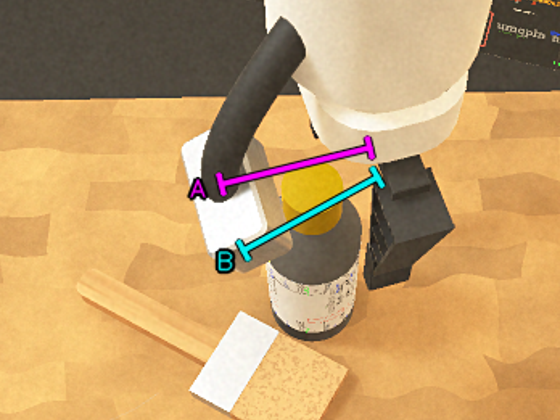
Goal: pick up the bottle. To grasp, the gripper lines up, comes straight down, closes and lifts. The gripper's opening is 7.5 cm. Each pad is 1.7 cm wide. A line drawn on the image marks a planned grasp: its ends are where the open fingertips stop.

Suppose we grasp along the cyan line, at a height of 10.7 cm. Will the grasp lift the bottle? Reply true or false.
true
